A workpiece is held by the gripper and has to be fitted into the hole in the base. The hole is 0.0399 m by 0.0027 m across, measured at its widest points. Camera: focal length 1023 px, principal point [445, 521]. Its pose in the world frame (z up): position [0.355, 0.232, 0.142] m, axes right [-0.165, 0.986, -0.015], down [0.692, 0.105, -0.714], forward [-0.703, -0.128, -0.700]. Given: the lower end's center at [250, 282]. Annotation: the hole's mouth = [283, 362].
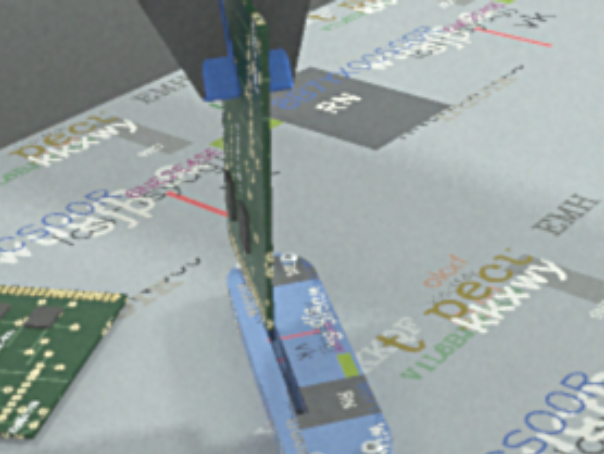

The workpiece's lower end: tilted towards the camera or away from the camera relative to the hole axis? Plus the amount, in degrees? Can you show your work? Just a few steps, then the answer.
If it were straight, the workpiece would be seen about 60° from end-on
It's seen about 60° from end-on
Its top leans 60 - 60 = 0°
Answer: 0 deg
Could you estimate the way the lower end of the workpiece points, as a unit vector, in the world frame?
[0.04, -0.11, -0.99]
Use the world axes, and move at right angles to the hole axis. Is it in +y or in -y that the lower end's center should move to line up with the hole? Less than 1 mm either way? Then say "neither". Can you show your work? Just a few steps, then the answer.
Move right ≈ 4.5 mm, along [-0.37, 0.93, 0.00]
Move away from the camera ≈ -2.1 mm, along [-0.93, -0.37, 0.00]
y: 4.5 × 0.93 + -2.1 × -0.37 = 5.0 mm
Answer: +y
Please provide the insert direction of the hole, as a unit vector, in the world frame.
[0.00, 0.00, -1.00]
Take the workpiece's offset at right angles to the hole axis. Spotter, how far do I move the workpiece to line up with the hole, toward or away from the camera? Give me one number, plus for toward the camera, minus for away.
+2.1 mm
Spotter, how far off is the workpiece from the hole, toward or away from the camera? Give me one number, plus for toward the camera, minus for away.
-2.1 mm
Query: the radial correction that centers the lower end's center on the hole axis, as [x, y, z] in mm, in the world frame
[0.3, 4.9, 0.0]
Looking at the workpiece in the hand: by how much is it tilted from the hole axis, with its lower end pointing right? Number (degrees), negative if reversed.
-7
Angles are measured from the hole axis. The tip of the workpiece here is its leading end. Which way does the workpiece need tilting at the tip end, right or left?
Right
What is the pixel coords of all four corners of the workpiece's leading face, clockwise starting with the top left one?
[228, 239], [235, 238], [274, 330], [266, 331]
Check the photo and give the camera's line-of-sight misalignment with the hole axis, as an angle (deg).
55
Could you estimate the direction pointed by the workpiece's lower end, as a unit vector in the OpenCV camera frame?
[-0.10, 0.73, 0.68]
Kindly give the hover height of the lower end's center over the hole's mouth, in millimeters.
20.2
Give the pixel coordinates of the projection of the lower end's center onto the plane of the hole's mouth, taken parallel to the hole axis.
[263, 359]
